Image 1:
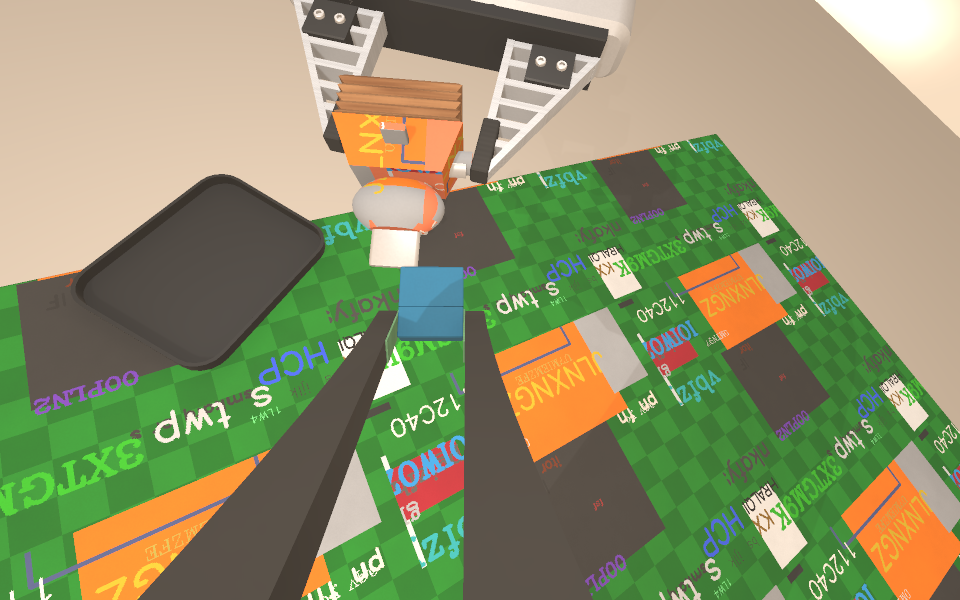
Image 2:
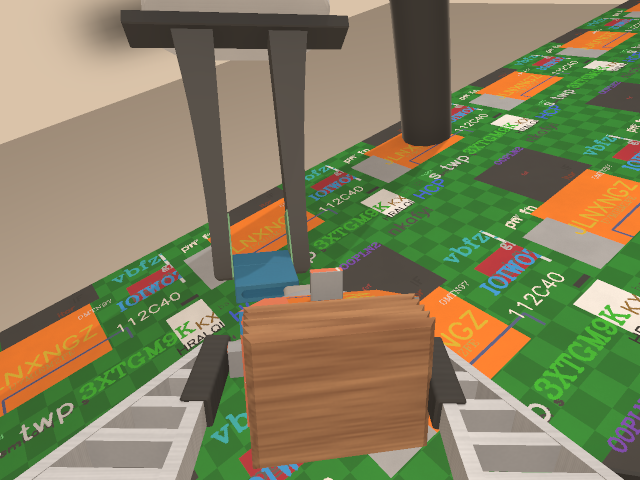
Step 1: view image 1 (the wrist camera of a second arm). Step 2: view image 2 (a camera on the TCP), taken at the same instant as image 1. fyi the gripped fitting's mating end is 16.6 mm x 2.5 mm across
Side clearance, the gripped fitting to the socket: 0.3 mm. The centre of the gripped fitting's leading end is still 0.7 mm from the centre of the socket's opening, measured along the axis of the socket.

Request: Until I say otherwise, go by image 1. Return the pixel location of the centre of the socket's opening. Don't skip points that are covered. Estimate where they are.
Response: [432, 269]
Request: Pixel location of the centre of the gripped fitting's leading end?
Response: [393, 267]
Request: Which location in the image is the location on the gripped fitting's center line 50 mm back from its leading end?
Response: [406, 131]
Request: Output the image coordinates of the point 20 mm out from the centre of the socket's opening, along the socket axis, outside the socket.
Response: [434, 217]
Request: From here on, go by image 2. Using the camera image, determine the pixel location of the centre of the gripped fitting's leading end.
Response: [308, 287]
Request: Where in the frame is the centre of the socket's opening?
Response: [267, 292]
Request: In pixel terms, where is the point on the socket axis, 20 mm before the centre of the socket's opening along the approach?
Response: [275, 327]
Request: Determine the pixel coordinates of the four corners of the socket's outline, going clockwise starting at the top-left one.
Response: [241, 290], [292, 285], [293, 293], [242, 298]
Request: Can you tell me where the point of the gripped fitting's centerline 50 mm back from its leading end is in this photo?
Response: [335, 373]
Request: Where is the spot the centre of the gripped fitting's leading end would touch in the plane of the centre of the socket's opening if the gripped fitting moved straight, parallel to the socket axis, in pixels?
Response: [307, 286]
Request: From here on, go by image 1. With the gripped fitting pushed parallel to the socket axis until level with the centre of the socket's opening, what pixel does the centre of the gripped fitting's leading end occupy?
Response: [393, 269]
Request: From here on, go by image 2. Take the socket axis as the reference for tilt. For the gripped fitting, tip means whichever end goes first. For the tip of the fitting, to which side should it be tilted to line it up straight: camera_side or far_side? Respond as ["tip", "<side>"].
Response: ["tip", "camera_side"]
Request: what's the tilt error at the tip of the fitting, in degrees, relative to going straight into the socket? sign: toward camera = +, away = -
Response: -8°
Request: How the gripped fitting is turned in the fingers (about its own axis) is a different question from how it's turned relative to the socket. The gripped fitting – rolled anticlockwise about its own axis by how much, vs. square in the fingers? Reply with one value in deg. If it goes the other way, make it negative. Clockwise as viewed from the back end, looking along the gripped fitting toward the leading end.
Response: 1
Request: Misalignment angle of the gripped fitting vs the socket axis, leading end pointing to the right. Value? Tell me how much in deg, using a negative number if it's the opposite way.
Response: 2
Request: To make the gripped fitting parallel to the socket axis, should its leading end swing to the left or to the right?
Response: left
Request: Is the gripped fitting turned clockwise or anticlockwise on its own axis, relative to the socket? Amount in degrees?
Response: 0 degrees
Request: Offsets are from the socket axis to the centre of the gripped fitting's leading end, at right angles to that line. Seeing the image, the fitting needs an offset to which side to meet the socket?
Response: The left
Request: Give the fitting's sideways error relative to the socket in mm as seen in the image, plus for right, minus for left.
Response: +13.3 mm
